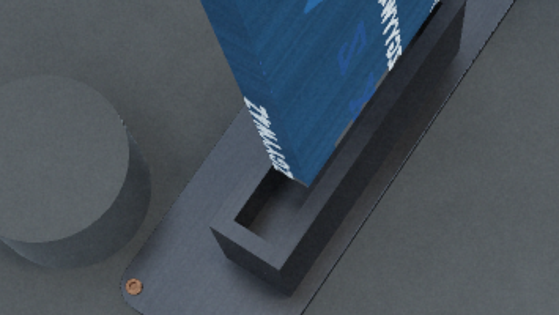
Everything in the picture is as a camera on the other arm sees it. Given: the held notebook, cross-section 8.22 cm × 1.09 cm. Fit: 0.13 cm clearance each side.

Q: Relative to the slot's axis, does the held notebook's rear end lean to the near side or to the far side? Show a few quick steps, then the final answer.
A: If it were straight, the held notebook would be seen about 29° from end-on
It's seen about 34° from end-on
Its rear end leans 34 - 29 = 5° to the far side, so its leading end points to the near side
Answer: Far side
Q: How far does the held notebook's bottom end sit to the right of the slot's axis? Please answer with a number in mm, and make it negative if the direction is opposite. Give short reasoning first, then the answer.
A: Leading end at [374, 60], slot at [340, 109]
Gap along the axis ≈ 1.0 mm
Pushed straight in, it lands at [374, 62]
Its miss has a component of 37.2 px right
Scale that way ≈ 3.61 px/mm
Offset = 37.2 / 3.61 = 10.3 mm
Answer: 10.3
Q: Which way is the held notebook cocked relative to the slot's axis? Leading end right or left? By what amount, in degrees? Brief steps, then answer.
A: Leading end at [374, 60]
20 mm back along its center line: [366, 15]
If it were straight, that would be at [373, 20]
The difference has a component of 6.7 px left
At about 3.91 px/mm, that's 6.7 / 3.91 = 1.7 mm
Its rear end leans asin(1.7 / 20) = 5° that way, so its leading end points right
Answer: Right, 5°
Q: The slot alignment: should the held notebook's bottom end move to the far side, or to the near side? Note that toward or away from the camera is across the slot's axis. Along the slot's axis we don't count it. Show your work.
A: Leading end at [374, 60], slot at [340, 109]
Gap along the axis ≈ 1.0 mm
Pushed straight in, it lands at [374, 62]
Its miss has a component of 44.7 px to the far side
Scale that way ≈ 3.37 px/mm
Offset = 44.7 / 3.37 = 13.3 mm
Answer: Near side
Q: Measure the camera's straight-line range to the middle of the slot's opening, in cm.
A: 26.4 cm
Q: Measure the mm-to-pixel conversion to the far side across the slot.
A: 3.4
